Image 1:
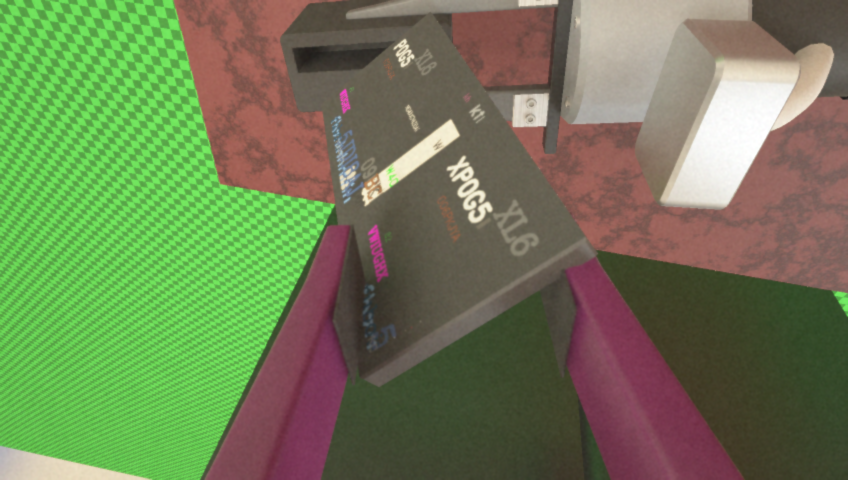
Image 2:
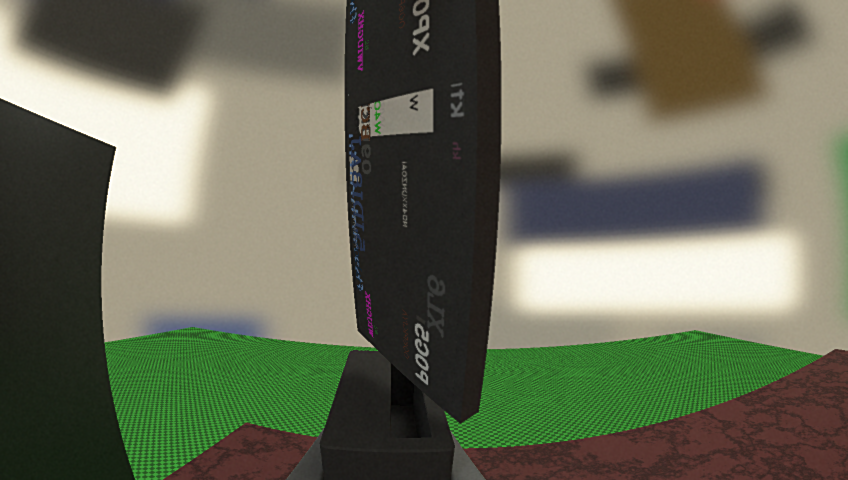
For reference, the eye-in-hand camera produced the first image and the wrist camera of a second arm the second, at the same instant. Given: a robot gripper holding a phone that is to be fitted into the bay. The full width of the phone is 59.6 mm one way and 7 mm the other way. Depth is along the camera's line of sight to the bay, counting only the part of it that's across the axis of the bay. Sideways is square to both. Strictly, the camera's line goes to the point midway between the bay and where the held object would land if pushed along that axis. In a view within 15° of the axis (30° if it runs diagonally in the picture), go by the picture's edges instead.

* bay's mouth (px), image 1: (365, 56)
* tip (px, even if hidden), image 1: (378, 65)
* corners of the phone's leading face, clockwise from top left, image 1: (323, 103), (429, 13), (437, 24), (332, 112)
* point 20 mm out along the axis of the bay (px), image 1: (358, 73)
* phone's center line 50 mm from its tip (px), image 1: (400, 123)
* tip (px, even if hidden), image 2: (407, 368)
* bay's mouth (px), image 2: (406, 386)
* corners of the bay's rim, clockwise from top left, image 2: (390, 354), (415, 355), (431, 436), (391, 436)
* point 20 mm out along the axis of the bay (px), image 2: (408, 335)
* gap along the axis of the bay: 10.9 mm
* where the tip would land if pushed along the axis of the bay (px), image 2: (406, 396)
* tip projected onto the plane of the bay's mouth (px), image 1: (381, 56)
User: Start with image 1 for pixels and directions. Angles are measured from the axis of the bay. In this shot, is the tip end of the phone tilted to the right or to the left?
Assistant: It's tilted to the left.
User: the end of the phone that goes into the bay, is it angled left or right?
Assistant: left
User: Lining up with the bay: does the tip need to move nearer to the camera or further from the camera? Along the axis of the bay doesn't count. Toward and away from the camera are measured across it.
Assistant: further
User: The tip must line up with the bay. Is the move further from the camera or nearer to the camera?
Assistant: further
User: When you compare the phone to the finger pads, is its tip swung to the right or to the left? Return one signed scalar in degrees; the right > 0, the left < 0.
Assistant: -13
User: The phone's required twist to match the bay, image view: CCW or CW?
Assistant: CW
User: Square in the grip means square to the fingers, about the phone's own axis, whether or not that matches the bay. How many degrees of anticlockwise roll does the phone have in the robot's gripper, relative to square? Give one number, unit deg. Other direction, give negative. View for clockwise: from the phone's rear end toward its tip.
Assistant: 31
